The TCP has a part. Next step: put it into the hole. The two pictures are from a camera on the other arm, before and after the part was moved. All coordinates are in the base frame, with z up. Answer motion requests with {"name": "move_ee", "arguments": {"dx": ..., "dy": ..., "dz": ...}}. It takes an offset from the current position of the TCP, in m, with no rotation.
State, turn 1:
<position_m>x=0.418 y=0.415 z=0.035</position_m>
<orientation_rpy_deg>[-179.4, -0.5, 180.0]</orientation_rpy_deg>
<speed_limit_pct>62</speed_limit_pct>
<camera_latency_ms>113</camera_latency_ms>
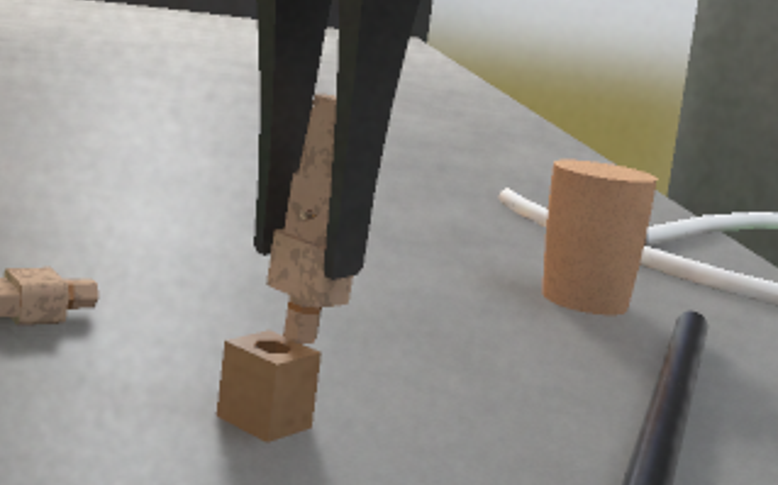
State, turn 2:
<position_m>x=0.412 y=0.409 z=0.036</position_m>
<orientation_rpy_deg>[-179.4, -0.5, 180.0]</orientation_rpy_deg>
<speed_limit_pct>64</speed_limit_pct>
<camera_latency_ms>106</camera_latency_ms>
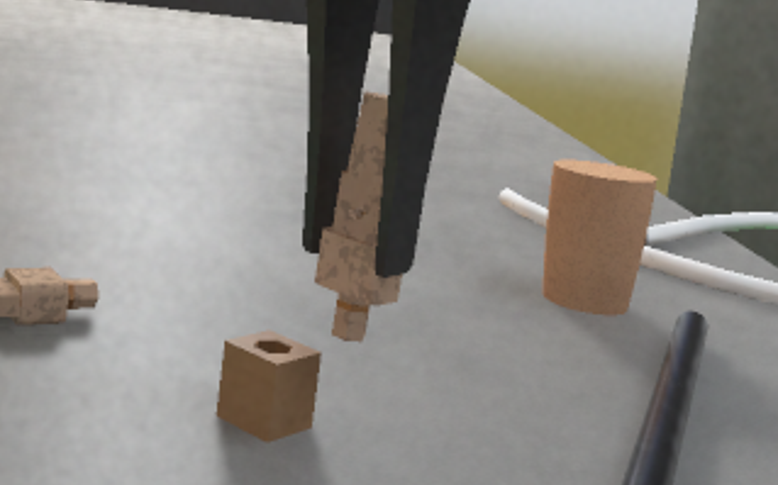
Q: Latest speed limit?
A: 64%
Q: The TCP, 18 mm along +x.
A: {"name": "move_ee", "arguments": {"dx": 0.018, "dy": 0.000, "dz": 0.000}}
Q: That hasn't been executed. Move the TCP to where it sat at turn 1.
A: {"name": "move_ee", "arguments": {"dx": 0.006, "dy": 0.006, "dz": -0.001}}
